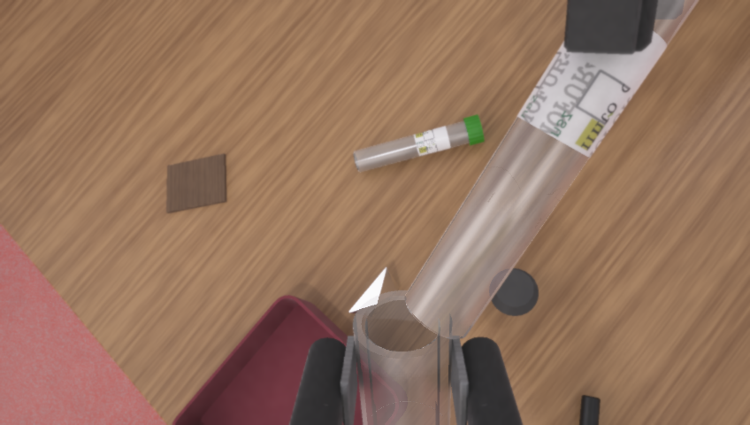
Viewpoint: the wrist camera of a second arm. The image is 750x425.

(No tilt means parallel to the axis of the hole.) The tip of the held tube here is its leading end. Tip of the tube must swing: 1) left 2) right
2

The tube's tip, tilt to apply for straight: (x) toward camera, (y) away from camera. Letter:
y

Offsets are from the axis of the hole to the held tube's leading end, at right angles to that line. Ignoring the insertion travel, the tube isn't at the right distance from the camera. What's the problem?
It's too close to the camera.

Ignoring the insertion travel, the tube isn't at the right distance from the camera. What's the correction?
Move it farther from the camera.

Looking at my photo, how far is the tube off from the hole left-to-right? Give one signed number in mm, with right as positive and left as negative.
+8.8 mm
